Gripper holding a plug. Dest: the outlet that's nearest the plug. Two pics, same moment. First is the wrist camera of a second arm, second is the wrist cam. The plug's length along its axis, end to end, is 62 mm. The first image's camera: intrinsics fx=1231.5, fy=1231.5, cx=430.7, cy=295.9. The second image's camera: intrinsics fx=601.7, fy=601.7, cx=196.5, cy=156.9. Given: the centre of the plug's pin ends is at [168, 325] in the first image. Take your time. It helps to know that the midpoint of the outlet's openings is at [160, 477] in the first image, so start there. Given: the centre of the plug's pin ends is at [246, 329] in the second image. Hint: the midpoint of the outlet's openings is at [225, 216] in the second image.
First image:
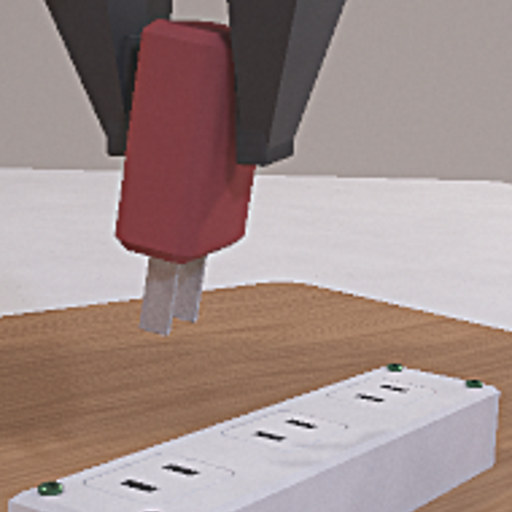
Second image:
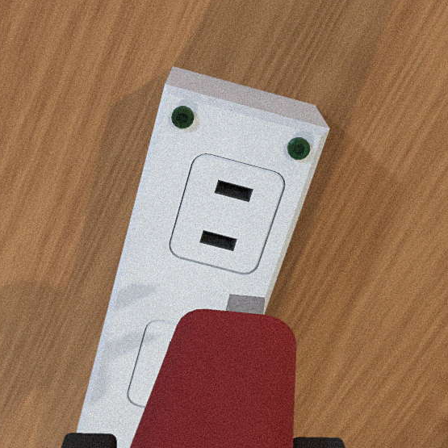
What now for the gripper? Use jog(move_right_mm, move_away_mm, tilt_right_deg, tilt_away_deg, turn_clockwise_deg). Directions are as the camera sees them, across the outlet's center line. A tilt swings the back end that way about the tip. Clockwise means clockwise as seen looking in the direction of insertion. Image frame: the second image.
jog(-3.1, -9.3, 8, 2, 15)
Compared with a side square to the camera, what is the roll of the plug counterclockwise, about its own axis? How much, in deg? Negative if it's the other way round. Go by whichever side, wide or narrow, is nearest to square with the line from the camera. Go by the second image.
7.2
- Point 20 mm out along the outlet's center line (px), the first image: [163, 383]
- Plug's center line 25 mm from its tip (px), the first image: [185, 210]
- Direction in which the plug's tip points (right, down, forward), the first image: [-0.19, 0.95, 0.25]
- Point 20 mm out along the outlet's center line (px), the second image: [226, 258]
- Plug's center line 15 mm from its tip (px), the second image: [236, 380]
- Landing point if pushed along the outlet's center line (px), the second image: [241, 252]
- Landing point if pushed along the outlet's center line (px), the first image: [164, 462]
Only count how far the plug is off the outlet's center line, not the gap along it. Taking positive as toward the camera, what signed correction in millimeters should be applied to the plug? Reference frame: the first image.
+9.8 mm
